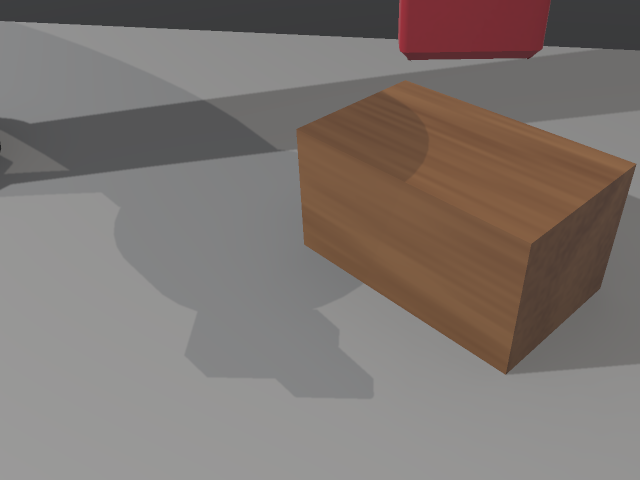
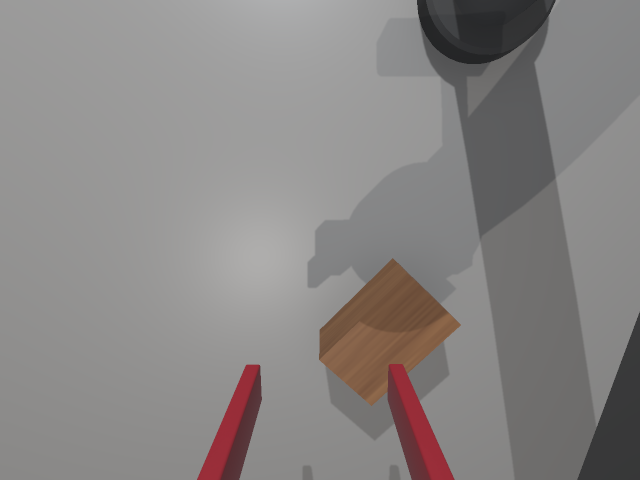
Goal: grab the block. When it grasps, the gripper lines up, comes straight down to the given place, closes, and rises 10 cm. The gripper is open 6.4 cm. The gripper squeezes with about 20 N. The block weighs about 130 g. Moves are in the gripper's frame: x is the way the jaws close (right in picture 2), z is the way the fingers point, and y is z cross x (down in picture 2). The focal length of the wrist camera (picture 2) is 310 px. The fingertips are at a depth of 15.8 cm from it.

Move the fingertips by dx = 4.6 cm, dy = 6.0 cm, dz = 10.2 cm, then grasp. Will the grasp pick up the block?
No

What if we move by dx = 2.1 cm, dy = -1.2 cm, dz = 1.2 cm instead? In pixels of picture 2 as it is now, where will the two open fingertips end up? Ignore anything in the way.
(303, 347) and (421, 347)

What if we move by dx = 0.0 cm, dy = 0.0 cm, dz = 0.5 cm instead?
(263, 375) and (385, 374)
